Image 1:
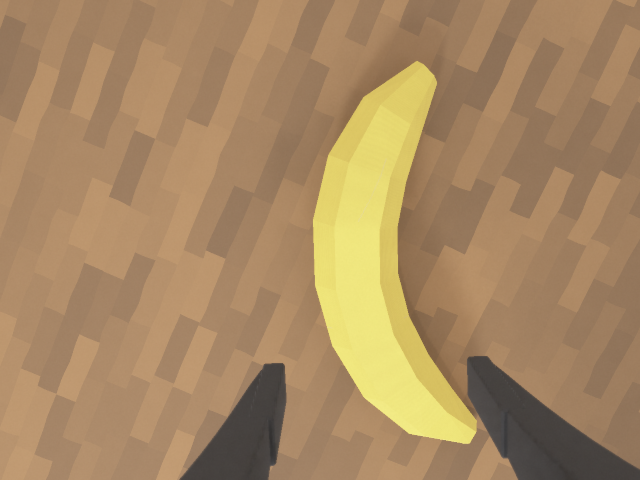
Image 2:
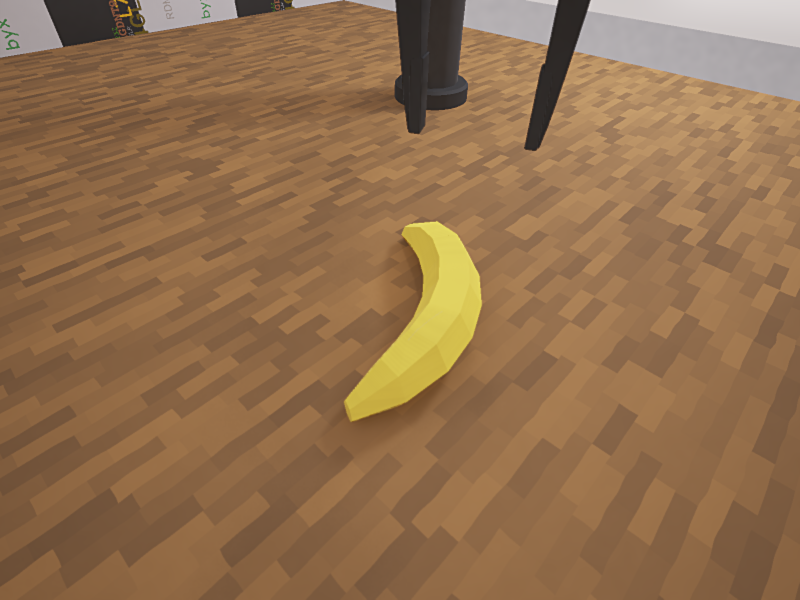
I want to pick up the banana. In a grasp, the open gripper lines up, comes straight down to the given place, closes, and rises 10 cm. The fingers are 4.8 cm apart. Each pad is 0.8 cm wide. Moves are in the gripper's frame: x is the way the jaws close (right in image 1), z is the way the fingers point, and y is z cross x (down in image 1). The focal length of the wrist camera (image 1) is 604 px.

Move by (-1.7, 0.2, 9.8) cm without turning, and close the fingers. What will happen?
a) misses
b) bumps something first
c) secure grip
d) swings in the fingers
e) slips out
b
